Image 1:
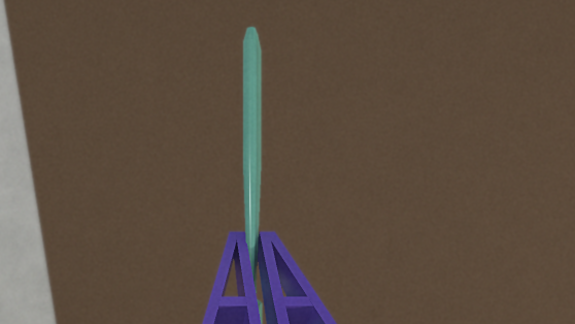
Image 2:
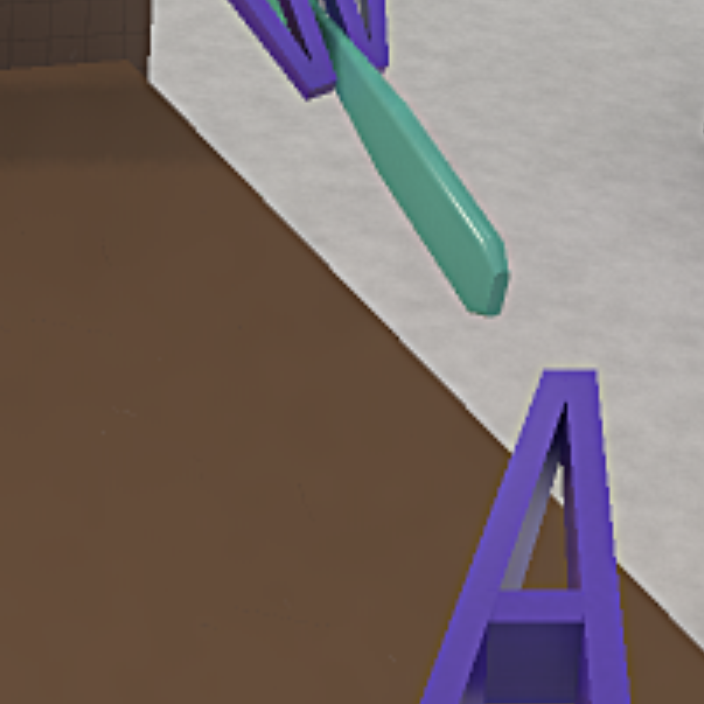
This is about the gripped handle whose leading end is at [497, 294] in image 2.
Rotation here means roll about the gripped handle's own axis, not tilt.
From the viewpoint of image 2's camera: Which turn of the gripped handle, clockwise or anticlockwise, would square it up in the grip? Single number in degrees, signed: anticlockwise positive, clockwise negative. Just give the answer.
18

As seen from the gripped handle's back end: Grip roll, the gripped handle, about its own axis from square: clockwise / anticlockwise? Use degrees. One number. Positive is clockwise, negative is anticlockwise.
-18

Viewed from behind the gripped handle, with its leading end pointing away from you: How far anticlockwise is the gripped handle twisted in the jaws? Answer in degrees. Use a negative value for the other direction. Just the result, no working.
18
